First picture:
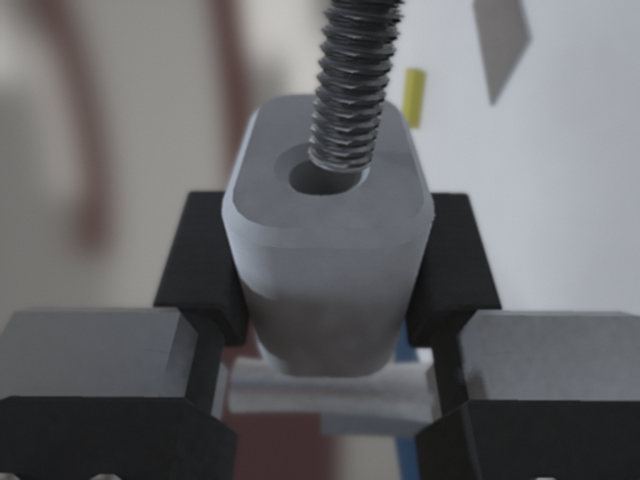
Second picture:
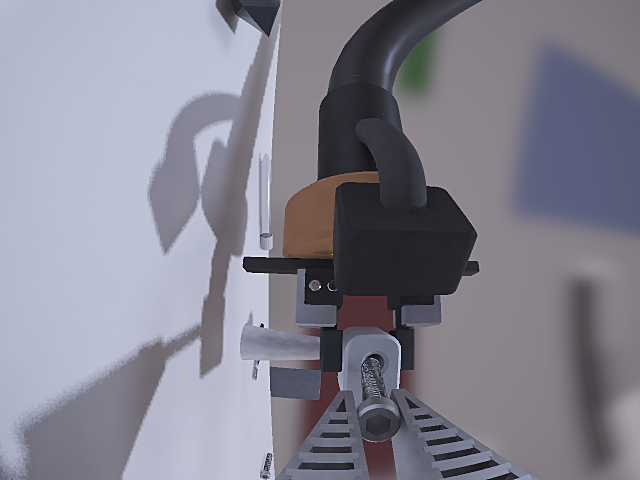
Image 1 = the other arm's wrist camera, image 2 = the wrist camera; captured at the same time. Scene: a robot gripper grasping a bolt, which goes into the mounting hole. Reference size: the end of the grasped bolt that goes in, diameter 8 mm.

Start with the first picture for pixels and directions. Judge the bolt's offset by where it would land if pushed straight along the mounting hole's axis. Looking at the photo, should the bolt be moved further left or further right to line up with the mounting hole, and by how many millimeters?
Further left, 2.2 mm

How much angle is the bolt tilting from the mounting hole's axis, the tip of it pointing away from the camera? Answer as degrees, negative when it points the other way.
-5

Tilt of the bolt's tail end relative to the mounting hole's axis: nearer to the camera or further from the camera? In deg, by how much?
5° further

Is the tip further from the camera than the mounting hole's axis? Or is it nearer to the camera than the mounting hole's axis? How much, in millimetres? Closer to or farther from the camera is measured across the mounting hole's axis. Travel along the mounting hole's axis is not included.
0.6 mm further

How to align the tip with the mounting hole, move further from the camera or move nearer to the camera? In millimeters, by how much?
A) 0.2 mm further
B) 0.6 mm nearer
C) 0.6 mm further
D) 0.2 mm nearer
B

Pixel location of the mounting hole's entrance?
(321, 165)

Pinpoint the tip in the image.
(339, 158)

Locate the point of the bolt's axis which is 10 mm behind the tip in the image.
(354, 72)

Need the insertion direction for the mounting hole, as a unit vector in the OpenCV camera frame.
[0.00, 0.70, 0.71]

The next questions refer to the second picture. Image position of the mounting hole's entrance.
(375, 364)

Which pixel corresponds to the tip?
(370, 366)

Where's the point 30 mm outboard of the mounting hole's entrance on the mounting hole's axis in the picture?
(392, 385)

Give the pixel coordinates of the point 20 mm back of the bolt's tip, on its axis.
(372, 384)

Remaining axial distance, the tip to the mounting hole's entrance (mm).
0.7 mm

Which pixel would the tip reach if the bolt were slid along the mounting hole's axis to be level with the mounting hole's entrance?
(370, 365)

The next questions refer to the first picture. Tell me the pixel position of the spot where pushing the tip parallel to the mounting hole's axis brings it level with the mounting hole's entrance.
(339, 163)
